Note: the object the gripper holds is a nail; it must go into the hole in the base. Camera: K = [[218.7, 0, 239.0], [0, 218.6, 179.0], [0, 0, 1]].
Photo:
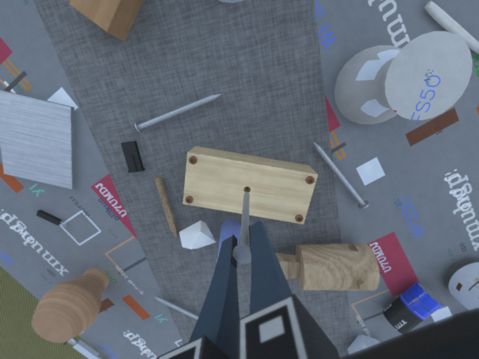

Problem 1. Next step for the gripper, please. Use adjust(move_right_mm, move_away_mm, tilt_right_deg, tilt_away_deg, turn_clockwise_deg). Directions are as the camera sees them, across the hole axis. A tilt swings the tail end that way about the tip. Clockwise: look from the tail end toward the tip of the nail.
adjust(0.2, 0.5, 0, 0, 0)
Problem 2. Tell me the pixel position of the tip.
(246, 191)
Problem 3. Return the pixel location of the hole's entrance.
(247, 189)
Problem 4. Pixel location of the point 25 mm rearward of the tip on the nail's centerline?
(246, 205)
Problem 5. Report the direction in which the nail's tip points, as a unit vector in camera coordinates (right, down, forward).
[0.05, -0.31, 0.95]
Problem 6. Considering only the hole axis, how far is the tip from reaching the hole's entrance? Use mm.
6 mm
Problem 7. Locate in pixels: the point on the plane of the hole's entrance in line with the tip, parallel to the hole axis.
(246, 189)
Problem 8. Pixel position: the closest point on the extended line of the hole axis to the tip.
(247, 192)
